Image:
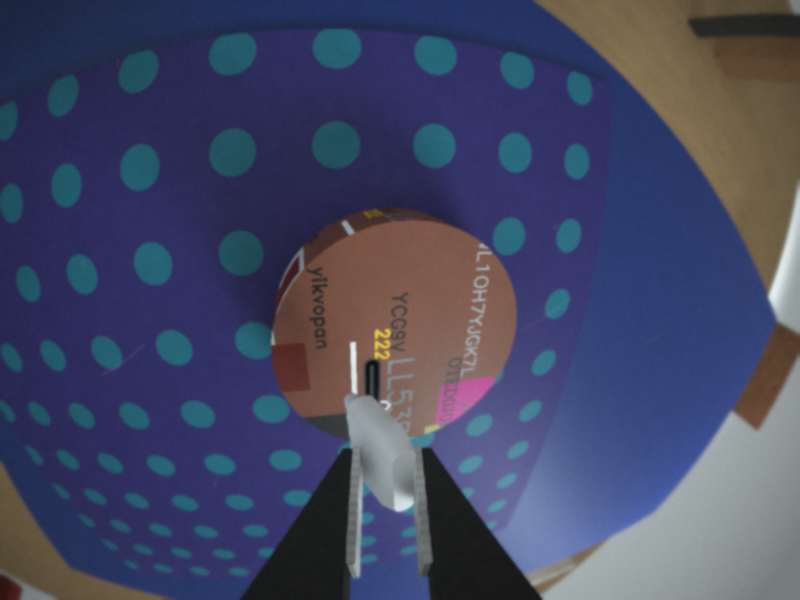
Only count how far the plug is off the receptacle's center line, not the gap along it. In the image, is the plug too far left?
Yes
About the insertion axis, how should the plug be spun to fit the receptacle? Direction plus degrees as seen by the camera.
CW 2°
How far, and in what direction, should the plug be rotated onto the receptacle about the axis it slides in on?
2 degrees clockwise
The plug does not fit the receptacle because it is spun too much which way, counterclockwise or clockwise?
counterclockwise
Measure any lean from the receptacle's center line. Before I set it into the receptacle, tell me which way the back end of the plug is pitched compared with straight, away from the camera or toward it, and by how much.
Toward the camera by 3°
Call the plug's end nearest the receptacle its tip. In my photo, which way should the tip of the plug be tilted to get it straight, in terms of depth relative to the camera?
Toward the camera
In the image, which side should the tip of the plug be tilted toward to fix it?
Right
